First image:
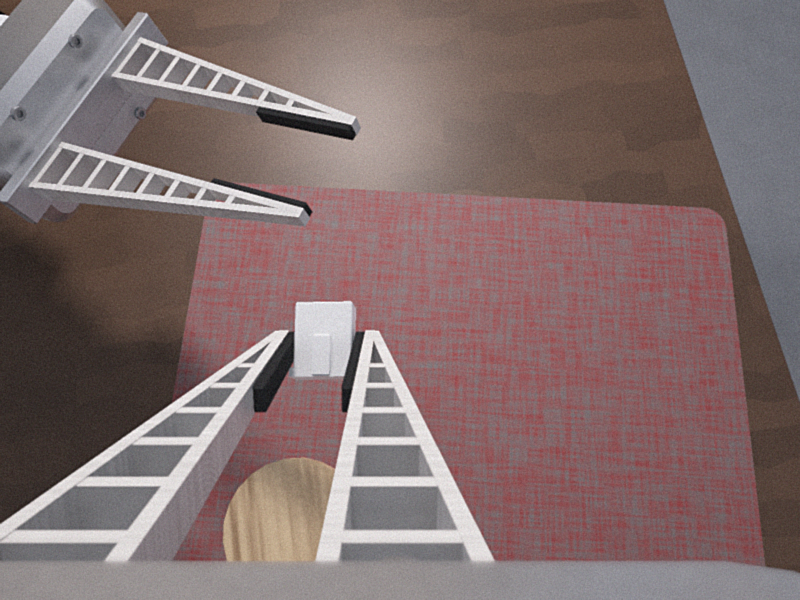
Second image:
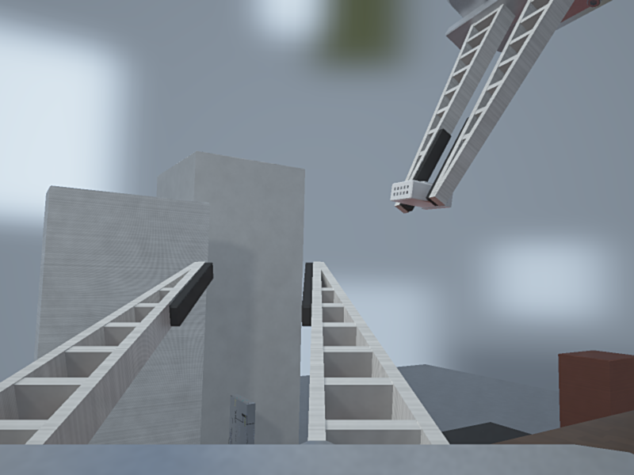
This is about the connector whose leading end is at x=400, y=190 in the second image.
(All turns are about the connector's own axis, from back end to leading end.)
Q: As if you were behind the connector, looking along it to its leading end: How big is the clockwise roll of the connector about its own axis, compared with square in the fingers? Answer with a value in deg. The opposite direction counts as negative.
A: -4.2
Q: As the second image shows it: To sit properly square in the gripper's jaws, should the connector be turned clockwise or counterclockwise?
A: Counterclockwise
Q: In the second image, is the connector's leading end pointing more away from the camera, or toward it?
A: Toward
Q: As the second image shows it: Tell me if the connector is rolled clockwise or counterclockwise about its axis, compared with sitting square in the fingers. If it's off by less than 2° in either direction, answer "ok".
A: Clockwise
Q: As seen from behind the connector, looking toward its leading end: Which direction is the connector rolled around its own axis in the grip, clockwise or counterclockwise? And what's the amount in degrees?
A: 4.2° counterclockwise
